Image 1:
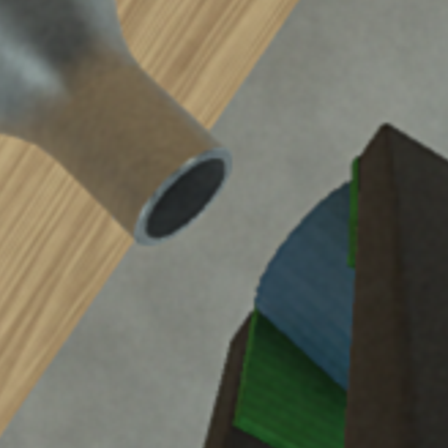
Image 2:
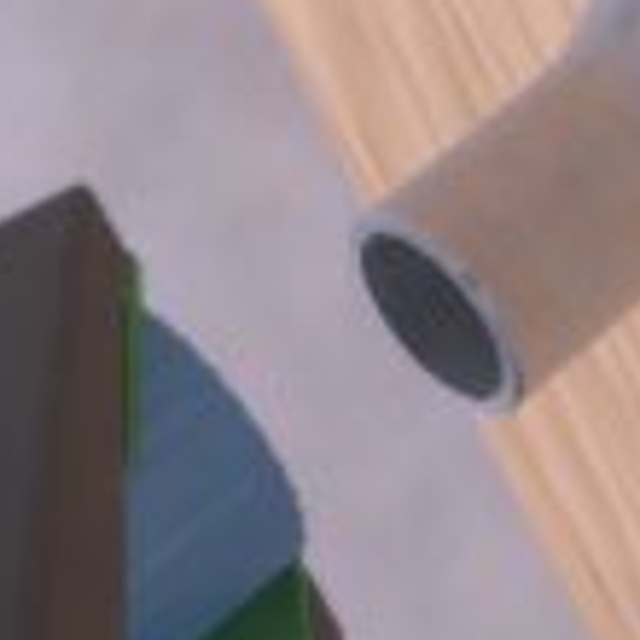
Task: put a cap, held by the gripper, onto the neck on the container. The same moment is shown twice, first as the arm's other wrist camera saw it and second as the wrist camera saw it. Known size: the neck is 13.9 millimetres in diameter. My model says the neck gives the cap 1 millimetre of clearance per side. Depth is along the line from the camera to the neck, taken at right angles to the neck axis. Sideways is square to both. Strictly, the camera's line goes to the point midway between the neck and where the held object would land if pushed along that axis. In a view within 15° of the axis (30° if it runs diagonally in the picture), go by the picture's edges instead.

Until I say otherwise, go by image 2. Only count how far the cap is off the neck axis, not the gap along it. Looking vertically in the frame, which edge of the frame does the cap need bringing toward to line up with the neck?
The bottom edge
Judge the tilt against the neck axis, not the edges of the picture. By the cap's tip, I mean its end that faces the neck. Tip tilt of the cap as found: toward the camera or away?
As found, the tip is tilted 1.6° toward the camera.
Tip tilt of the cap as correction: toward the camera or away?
As correction, the tip should be tilted 1.6° away from the camera.
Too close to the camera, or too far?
Too far.
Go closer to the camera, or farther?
Closer.
